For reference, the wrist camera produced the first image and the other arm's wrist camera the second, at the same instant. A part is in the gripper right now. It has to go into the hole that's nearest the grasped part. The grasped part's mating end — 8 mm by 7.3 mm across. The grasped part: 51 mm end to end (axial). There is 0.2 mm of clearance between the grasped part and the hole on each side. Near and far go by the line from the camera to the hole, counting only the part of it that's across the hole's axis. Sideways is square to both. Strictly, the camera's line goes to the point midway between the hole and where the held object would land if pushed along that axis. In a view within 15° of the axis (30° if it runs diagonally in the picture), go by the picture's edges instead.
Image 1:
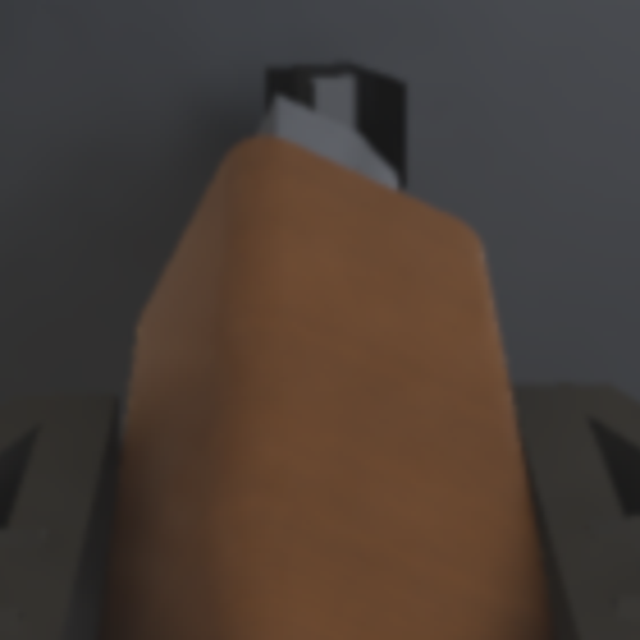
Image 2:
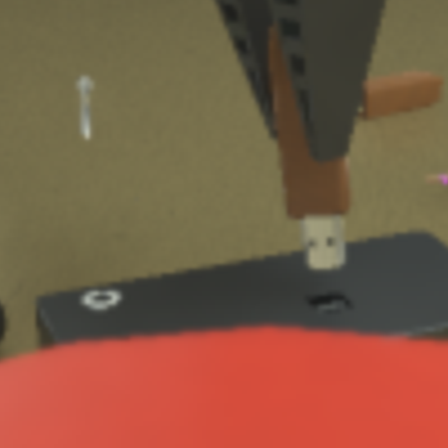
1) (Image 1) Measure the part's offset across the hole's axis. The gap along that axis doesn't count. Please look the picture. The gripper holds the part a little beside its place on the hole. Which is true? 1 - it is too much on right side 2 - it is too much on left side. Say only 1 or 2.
2

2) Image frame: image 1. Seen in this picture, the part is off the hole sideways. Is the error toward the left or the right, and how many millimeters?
Toward the left, 2.5 mm

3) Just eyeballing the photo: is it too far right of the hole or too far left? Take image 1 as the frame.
It's too far left.

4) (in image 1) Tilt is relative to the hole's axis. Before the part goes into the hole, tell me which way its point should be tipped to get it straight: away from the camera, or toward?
Away

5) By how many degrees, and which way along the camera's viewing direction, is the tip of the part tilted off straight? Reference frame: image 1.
2.4° toward the camera

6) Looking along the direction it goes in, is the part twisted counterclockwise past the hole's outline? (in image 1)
No.

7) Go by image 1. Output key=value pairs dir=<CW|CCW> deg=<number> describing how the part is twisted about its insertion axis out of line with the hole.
dir=CW deg=27.7

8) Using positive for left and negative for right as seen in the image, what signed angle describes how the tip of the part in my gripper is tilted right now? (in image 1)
-6.8°

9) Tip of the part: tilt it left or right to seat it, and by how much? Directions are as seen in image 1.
Left by 6.8°
